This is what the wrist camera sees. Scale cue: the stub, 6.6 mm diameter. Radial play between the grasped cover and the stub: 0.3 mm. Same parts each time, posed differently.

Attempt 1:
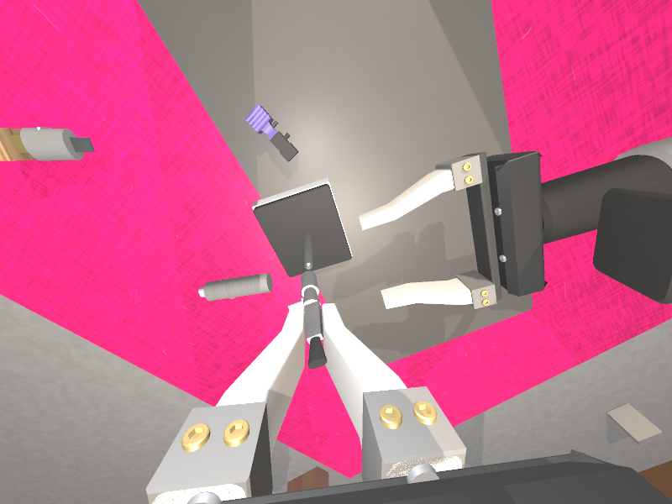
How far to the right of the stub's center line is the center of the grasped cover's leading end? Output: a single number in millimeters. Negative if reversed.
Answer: 0
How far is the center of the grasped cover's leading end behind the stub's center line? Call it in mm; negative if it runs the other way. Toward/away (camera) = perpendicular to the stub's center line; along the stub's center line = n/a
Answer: -3
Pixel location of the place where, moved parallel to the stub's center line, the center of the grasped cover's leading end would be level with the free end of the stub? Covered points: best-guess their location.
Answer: [308, 264]
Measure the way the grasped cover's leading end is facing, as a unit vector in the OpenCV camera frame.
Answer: [-0.16, -0.41, 0.90]

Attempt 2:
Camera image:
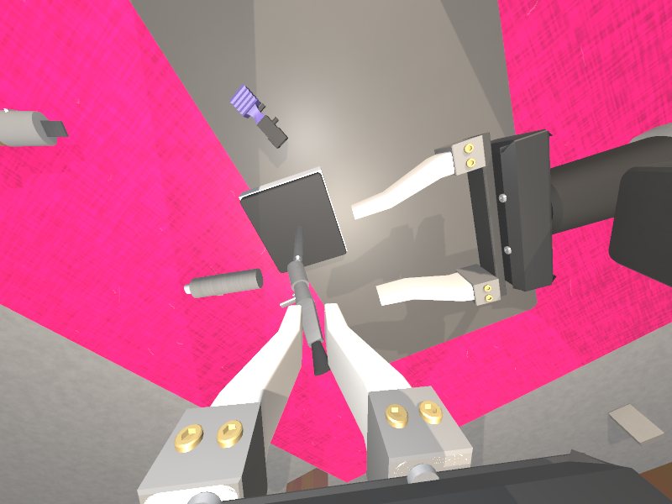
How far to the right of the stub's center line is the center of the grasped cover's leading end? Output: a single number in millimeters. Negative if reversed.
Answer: -1
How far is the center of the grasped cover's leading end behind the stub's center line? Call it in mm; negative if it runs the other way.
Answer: -2
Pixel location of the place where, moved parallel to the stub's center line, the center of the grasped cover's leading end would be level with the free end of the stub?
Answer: [295, 258]
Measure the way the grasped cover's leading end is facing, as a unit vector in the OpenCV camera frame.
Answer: [-0.31, -0.60, 0.74]

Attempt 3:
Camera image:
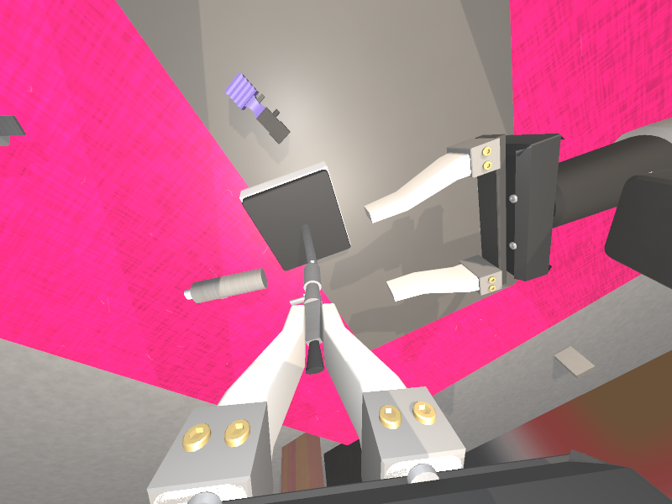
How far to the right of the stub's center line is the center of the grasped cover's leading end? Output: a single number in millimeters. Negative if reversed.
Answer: -1
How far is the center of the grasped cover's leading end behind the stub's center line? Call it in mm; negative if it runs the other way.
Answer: 0
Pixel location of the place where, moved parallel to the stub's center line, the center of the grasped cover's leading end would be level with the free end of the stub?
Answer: [311, 265]
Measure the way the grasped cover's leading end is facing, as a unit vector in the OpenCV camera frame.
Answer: [-0.10, -0.55, 0.83]

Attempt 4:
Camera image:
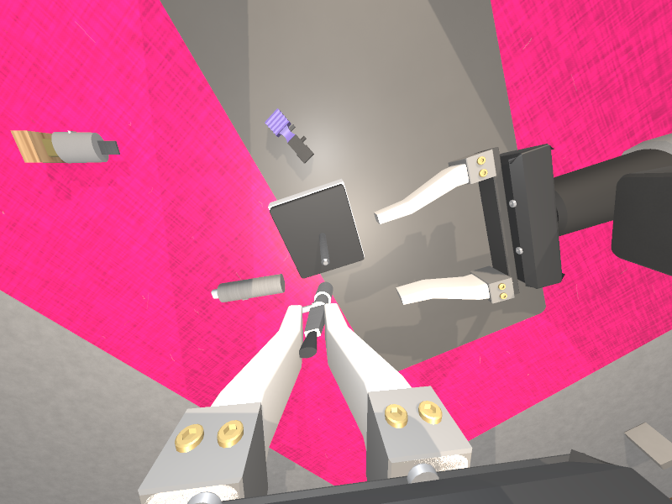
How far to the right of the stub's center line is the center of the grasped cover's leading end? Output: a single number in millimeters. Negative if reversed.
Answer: -2
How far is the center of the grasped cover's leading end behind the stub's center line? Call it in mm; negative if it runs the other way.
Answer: +9
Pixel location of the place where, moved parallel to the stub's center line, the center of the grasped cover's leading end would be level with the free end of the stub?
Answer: [324, 273]
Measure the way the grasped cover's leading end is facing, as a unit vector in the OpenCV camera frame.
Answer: [0.07, -0.22, 0.97]

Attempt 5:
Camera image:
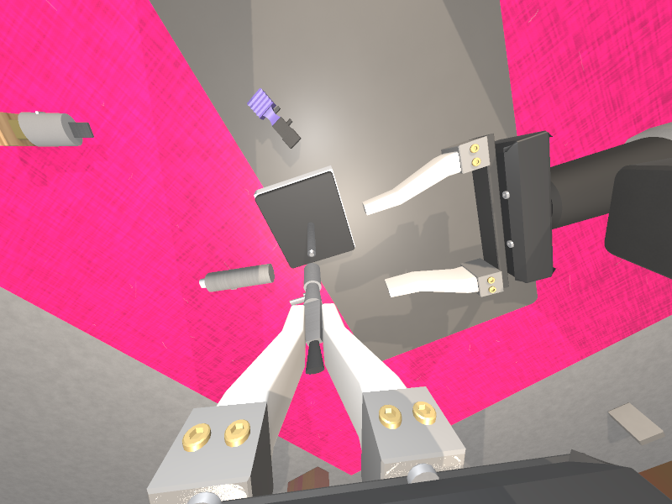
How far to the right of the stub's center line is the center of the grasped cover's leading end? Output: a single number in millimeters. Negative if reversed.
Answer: 0
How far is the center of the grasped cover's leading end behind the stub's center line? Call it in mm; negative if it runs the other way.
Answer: 0
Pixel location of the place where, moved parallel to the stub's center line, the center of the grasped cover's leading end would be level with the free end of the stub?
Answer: [311, 254]
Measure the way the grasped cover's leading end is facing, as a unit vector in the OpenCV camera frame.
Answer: [-0.10, -0.55, 0.83]

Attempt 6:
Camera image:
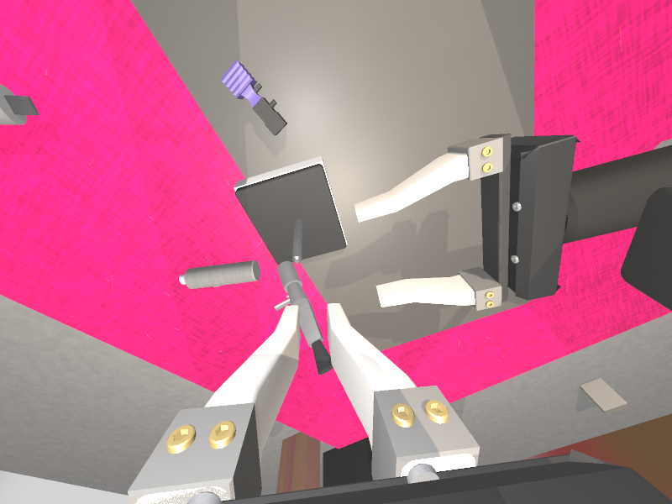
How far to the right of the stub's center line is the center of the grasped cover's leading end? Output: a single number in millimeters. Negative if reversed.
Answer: -7
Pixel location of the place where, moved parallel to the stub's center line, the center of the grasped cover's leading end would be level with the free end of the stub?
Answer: [286, 261]
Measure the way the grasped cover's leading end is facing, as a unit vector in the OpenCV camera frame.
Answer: [-0.41, -0.59, 0.69]

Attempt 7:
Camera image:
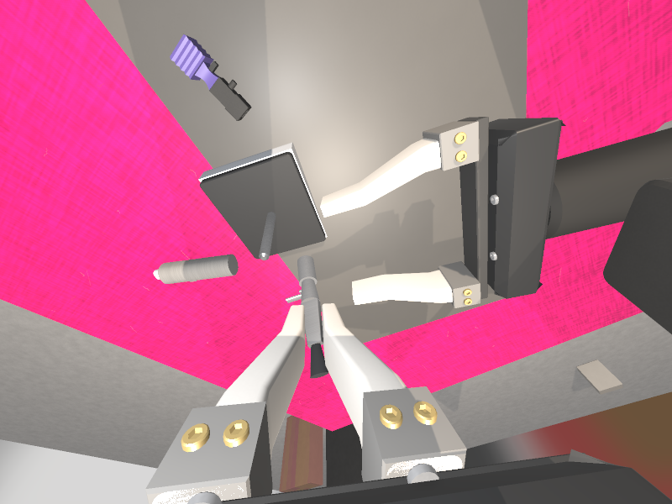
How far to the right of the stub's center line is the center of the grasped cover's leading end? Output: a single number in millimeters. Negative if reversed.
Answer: +27
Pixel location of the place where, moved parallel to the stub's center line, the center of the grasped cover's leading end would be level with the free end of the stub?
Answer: [305, 260]
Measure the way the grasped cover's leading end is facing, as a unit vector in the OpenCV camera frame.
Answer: [-0.18, -0.69, 0.70]

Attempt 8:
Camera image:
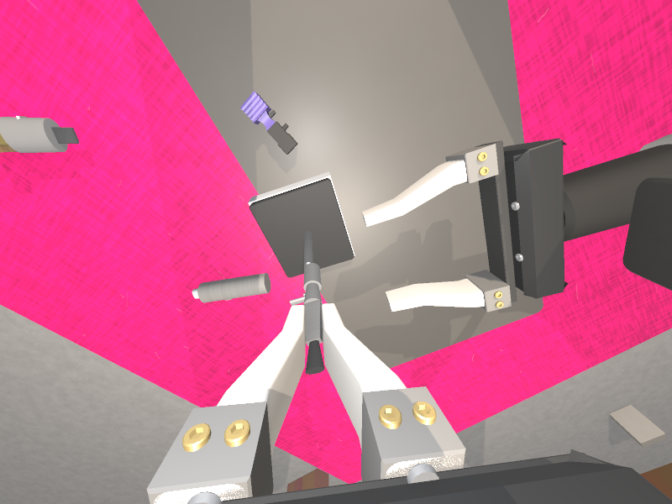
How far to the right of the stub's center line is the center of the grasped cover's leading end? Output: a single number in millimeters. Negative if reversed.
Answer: +2
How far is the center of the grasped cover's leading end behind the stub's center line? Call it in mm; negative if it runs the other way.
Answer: -2
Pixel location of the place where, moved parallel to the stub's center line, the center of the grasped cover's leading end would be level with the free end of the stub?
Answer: [311, 264]
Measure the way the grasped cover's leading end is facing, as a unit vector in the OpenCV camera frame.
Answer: [-0.10, -0.55, 0.83]
